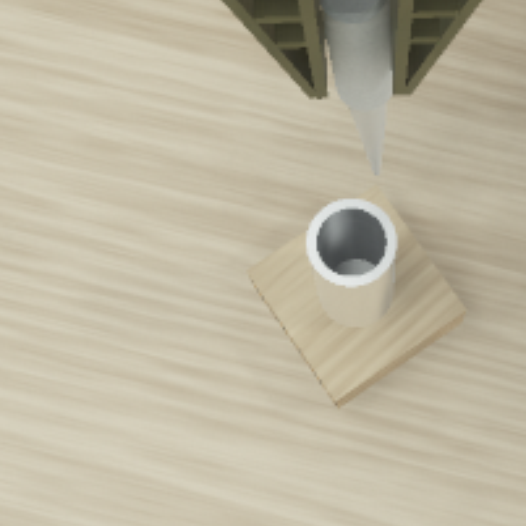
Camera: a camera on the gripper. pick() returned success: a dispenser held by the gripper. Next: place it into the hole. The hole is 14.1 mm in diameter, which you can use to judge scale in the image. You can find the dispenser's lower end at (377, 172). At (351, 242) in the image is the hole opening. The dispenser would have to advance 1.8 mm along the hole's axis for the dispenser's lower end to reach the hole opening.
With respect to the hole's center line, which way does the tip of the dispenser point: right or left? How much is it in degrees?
2° right
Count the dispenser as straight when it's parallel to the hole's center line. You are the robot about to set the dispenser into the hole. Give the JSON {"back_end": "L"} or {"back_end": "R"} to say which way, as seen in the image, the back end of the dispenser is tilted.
{"back_end": "L"}
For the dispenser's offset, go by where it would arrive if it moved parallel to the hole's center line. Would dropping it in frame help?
Yes
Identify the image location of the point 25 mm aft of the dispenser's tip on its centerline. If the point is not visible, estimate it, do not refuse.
(371, 131)
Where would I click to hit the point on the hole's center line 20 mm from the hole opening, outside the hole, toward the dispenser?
(349, 217)
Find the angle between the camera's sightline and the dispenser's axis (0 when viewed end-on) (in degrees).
17
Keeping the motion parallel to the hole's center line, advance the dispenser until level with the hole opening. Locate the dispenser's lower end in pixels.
(377, 174)
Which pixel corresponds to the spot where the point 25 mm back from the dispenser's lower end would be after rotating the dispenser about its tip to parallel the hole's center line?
(376, 133)
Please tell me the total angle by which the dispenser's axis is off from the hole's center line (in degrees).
2
